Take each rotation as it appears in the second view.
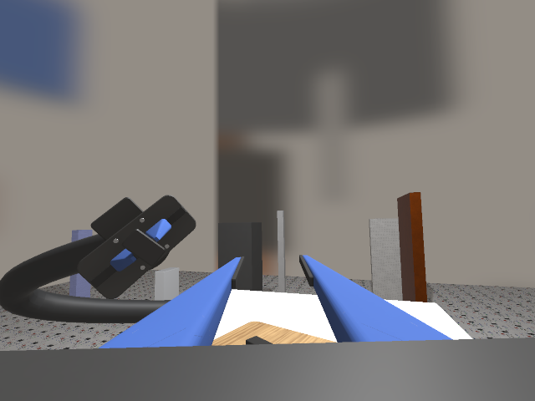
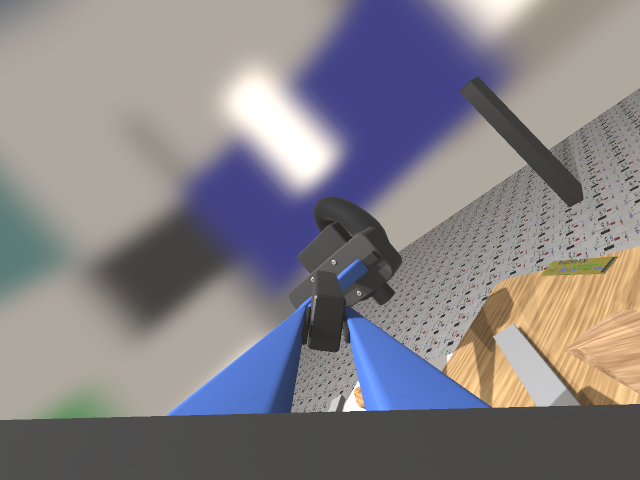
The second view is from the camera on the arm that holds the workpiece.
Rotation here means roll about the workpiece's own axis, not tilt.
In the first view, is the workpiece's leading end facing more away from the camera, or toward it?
Toward
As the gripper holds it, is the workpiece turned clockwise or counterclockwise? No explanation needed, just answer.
Clockwise
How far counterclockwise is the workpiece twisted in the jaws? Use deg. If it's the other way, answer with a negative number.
-9
